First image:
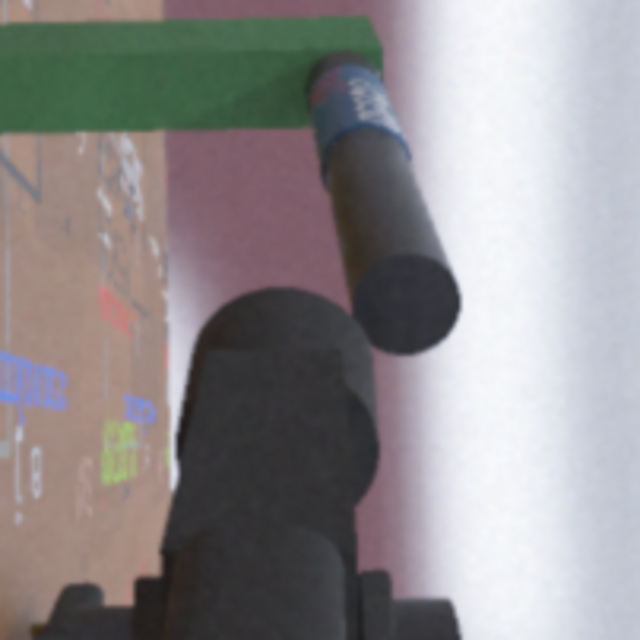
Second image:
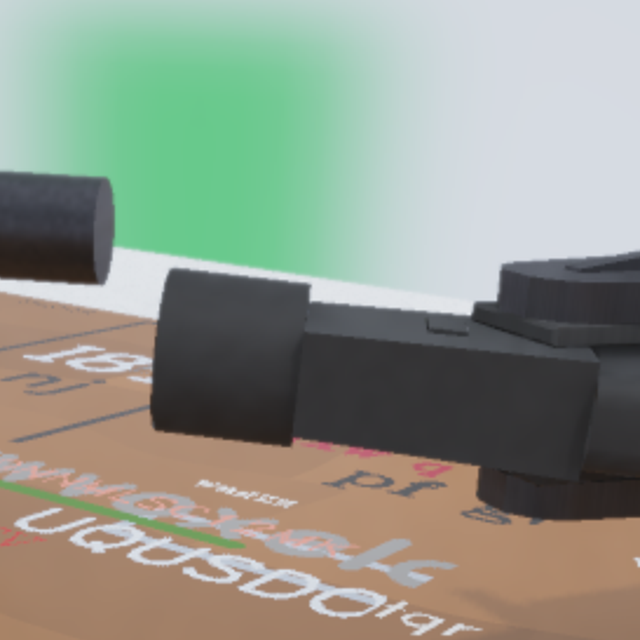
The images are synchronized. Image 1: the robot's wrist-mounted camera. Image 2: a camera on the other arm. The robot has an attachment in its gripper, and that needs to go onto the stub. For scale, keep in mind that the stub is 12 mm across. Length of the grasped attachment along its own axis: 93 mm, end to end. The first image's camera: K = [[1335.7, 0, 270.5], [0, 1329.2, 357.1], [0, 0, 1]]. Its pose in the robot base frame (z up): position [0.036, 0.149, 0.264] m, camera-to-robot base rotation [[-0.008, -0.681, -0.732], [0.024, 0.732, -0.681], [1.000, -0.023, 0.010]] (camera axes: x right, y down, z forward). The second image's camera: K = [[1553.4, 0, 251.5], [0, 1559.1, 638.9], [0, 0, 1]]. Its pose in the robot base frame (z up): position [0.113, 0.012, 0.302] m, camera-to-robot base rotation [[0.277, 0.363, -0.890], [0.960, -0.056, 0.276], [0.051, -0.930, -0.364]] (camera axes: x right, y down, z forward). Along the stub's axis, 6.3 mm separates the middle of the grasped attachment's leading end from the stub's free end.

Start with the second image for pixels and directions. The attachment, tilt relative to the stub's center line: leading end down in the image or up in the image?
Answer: Up

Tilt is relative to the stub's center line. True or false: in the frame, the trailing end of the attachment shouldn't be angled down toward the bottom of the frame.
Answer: True

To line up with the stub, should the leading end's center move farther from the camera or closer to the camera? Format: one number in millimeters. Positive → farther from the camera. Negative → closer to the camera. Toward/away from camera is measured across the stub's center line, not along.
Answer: -6

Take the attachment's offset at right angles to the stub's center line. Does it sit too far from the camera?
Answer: Yes.

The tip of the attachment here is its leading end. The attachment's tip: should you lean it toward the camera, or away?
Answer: away
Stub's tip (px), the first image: (406, 305)
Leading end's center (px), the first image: (281, 369)
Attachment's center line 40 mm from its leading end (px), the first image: (267, 606)
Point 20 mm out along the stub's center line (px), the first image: (430, 386)
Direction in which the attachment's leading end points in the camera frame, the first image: [0.04, -0.46, 0.89]
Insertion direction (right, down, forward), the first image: [-0.02, -0.41, 0.91]
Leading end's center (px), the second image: (162, 349)
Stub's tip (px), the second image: (104, 232)
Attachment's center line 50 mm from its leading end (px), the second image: (580, 399)
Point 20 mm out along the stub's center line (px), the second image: (279, 243)
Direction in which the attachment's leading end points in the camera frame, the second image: [-0.99, -0.12, 0.02]
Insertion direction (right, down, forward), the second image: [-0.99, -0.09, 0.09]
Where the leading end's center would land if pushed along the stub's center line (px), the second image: (109, 345)
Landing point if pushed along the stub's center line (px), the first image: (280, 344)
